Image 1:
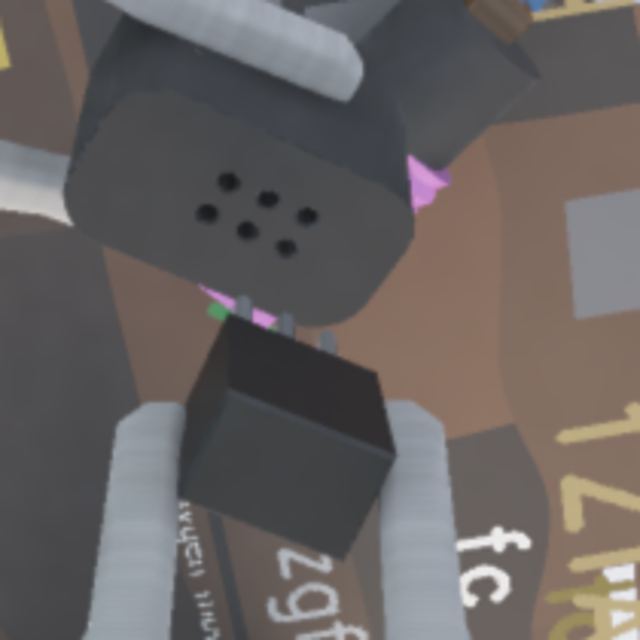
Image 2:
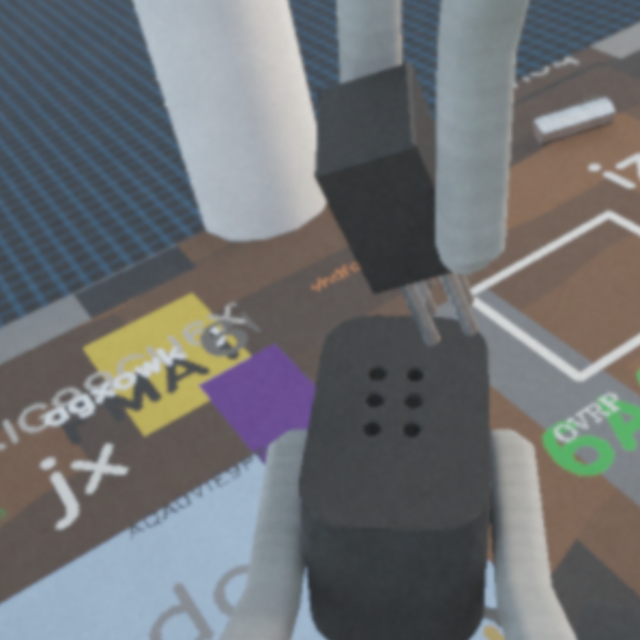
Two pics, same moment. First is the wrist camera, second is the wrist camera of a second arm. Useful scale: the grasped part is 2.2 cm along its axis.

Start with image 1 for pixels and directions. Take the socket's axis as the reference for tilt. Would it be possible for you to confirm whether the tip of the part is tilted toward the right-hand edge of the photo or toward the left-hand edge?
It is tilted toward the left-hand edge.
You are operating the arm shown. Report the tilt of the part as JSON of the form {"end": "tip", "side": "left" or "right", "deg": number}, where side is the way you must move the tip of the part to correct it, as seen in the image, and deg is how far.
{"end": "tip", "side": "right", "deg": 2.1}
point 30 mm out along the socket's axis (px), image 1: (246, 514)
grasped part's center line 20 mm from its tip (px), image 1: (285, 464)
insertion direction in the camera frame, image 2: [0.00, 0.83, 0.56]
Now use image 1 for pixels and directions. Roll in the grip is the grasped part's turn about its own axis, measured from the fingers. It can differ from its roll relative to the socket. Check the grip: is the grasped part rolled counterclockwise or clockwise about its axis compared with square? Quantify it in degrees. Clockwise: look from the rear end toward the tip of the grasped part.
clockwise, 24.7°
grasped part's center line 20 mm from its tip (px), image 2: (371, 133)
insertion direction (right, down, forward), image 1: [0.00, -0.52, 0.85]
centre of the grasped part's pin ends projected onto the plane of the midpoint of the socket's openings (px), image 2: (447, 368)
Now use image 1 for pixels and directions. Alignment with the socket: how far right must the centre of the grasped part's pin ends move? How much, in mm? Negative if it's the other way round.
-1.7
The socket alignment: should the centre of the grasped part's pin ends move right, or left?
left
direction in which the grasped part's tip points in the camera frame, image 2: [0.32, 0.72, 0.62]
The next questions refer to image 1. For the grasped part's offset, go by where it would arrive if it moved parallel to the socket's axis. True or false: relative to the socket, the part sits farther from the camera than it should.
True
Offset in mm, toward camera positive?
-6.2 mm
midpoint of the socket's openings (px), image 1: (257, 215)
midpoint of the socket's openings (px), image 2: (393, 399)
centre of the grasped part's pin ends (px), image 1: (275, 341)
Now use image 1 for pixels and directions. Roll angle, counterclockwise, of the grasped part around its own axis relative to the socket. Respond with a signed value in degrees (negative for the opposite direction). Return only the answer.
4.1
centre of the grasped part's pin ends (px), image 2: (449, 306)
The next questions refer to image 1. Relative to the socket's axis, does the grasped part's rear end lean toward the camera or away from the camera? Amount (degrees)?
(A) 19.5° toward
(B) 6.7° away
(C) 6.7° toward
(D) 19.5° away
A
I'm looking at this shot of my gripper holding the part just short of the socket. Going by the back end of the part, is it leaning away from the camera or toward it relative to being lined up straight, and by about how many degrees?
Toward the camera, 19.5°
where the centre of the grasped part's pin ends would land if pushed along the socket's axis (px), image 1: (276, 278)
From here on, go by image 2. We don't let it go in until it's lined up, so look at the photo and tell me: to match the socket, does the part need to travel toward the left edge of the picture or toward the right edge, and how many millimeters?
Toward the left edge, 5.0 mm
